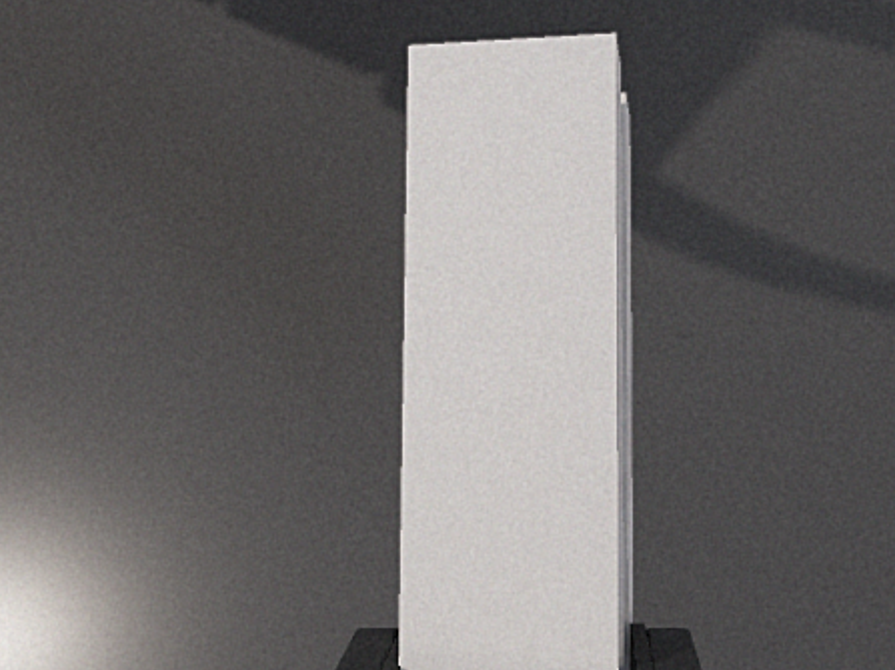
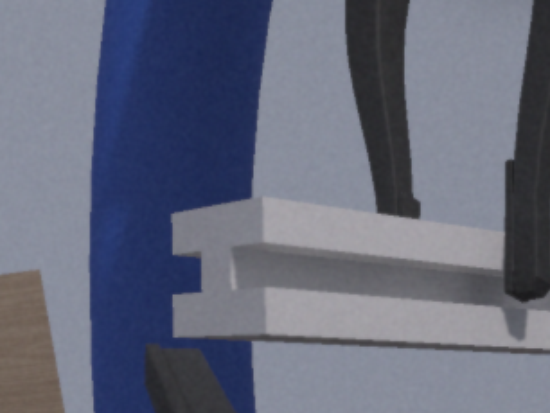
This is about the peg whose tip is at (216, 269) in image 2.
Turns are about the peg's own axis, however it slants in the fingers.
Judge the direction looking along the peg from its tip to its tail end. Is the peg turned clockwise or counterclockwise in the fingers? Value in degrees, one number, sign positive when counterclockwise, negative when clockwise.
-7
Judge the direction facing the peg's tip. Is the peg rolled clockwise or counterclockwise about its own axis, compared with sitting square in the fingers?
Clockwise
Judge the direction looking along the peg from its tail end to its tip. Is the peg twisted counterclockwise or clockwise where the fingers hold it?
Counterclockwise
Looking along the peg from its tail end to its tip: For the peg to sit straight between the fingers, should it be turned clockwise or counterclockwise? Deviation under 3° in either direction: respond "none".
Clockwise
